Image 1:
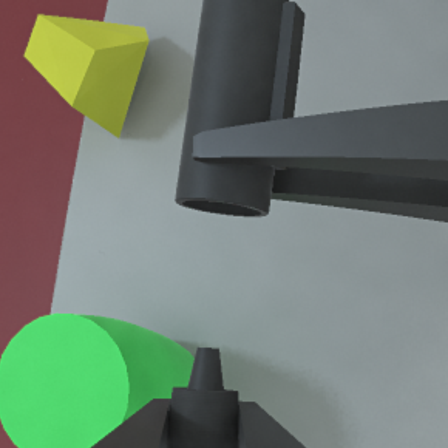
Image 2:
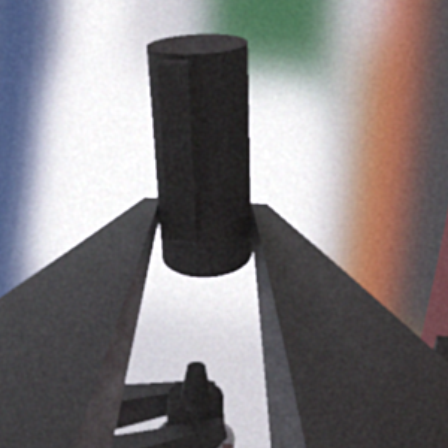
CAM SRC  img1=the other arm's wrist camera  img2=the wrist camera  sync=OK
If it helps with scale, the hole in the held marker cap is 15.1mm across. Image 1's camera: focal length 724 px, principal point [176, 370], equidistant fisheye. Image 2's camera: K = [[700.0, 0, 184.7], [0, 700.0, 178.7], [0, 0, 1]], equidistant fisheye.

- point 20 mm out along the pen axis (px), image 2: [197, 283]
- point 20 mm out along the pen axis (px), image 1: [214, 239]
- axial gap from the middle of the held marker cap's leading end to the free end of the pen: 26.3 mm
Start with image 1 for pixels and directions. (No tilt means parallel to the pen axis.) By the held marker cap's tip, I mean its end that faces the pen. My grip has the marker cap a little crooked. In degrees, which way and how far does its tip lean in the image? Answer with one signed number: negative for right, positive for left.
4°
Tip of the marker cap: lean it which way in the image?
Right
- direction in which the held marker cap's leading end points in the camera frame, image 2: [0.05, 0.92, 0.38]
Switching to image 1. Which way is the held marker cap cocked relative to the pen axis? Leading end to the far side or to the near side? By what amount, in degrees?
far side, 4°
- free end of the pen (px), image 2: [196, 366]
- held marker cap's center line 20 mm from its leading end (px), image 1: [234, 107]
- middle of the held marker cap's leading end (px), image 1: [221, 208]
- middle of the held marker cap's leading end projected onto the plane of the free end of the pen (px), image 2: [204, 368]
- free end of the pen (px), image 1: [208, 347]
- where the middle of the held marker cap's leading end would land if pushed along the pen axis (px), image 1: [213, 348]
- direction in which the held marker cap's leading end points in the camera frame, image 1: [-0.13, 0.99, 0.09]
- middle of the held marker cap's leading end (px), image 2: [206, 256]
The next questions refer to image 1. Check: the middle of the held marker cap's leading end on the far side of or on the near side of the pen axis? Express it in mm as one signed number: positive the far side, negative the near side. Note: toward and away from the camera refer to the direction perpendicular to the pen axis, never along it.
1.6
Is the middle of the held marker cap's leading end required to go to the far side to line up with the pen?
no
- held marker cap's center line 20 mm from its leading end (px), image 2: [202, 161]
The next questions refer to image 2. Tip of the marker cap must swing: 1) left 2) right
1
